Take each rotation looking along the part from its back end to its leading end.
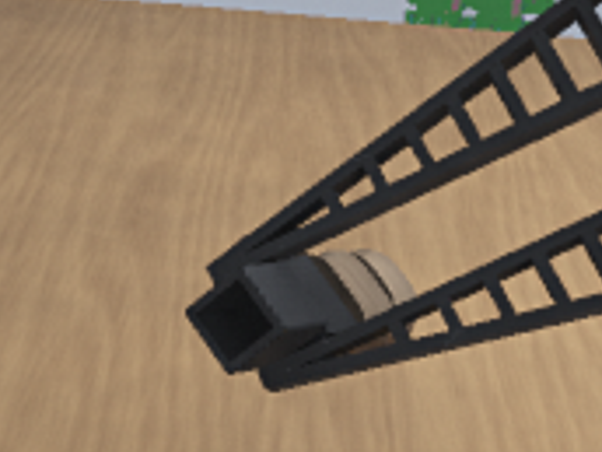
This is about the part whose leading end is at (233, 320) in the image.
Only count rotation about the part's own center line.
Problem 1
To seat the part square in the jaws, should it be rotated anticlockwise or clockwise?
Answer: Anticlockwise
